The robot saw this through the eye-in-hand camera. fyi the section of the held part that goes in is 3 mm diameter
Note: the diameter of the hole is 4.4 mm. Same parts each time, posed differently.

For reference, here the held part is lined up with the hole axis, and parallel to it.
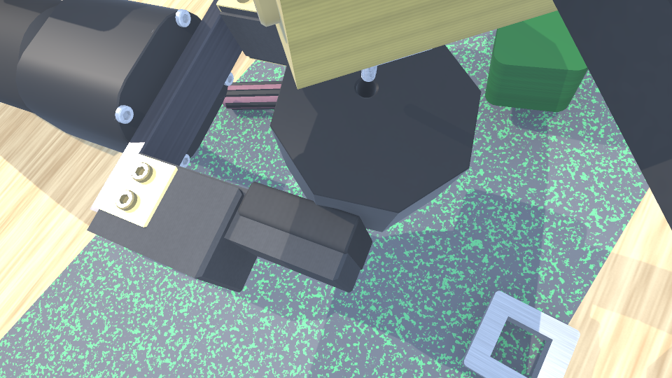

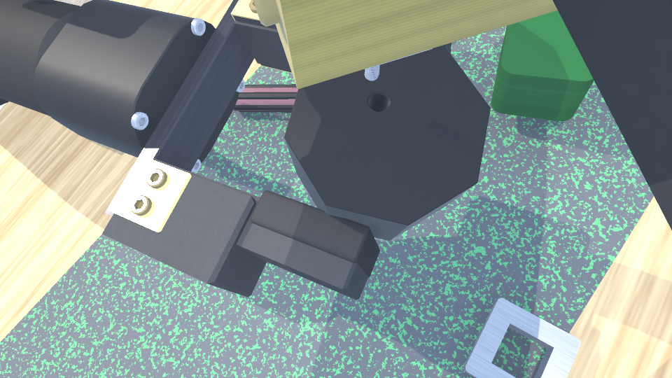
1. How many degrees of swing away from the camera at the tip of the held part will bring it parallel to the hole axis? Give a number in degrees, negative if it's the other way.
-1.6
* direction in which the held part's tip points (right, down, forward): [0.05, 0.21, 0.98]
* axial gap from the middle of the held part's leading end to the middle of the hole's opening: 8 mm

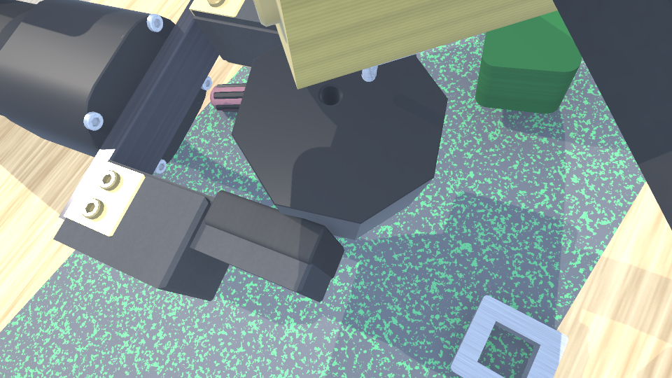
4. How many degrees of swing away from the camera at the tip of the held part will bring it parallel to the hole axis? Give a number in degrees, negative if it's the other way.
0.0
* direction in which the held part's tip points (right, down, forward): [0.01, 0.22, 0.97]
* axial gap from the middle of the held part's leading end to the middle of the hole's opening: 4 mm

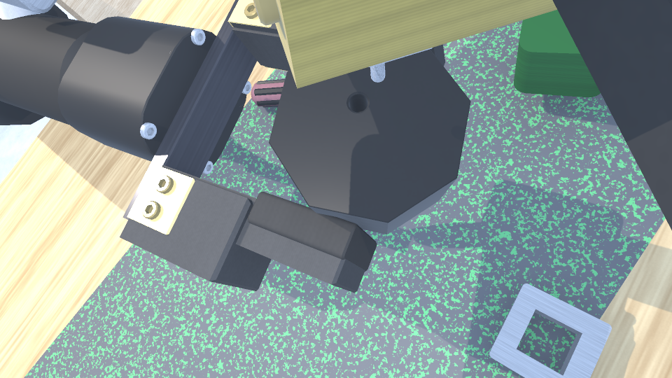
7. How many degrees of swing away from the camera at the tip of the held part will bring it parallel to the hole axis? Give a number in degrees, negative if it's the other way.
2.2
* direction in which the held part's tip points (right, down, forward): [0.13, 0.23, 0.97]
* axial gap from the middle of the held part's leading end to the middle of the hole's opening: 9 mm
